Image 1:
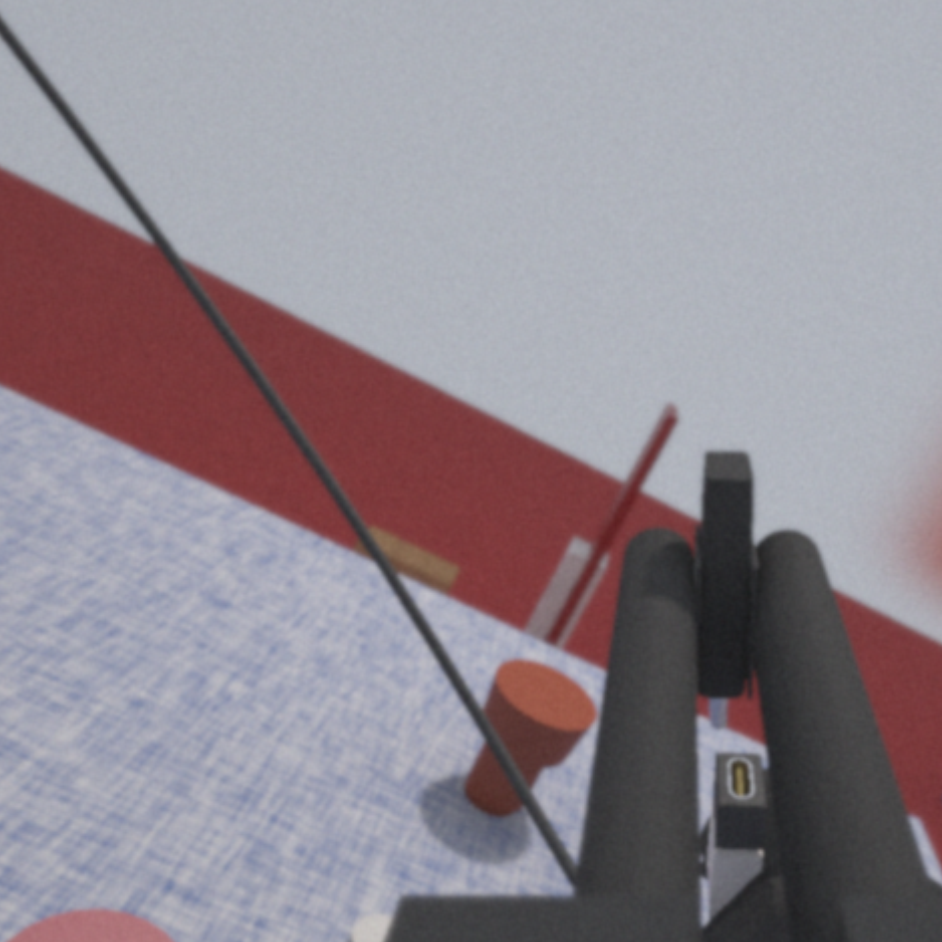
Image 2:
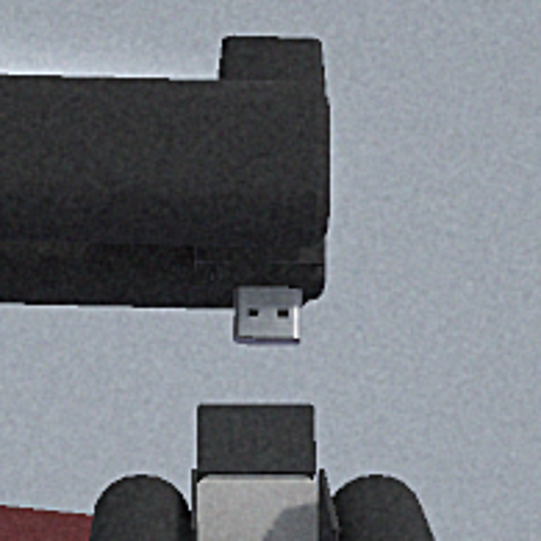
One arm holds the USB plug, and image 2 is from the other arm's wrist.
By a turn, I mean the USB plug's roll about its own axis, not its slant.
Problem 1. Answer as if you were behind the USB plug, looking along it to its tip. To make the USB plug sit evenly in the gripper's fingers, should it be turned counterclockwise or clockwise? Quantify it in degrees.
0.0°
